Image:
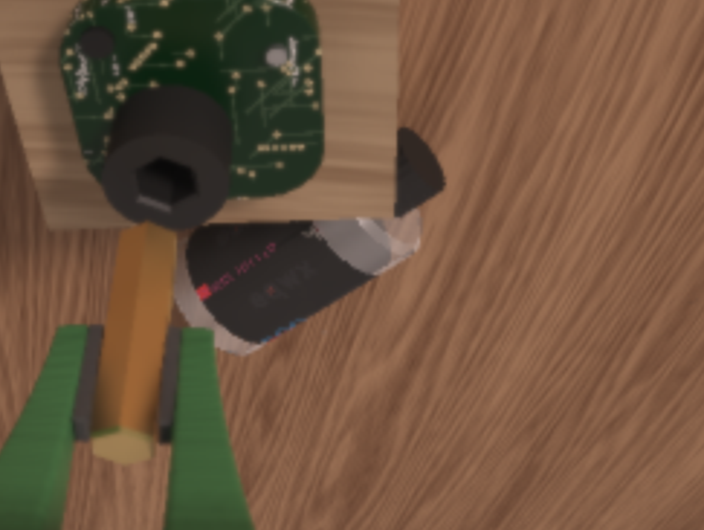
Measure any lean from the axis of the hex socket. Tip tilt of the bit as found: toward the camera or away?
As found, the tip is tilted 2° toward the camera.
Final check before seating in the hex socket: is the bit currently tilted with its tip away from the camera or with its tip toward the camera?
It is tilted with its tip 2° toward the camera.
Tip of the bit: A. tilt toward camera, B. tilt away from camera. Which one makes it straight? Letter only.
B
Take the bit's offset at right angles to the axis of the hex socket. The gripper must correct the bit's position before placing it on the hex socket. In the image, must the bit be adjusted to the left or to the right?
To the right
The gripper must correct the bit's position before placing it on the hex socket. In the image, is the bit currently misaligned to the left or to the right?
To the left
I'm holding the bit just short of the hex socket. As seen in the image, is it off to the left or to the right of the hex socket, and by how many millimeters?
To the left, 1.2 mm
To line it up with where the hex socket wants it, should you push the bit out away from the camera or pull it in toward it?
Pull in
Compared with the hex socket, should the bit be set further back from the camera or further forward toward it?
Further forward
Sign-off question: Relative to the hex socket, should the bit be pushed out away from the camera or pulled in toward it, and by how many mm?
In toward the camera, 5.2 mm
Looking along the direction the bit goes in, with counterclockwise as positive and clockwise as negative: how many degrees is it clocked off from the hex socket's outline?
-6°
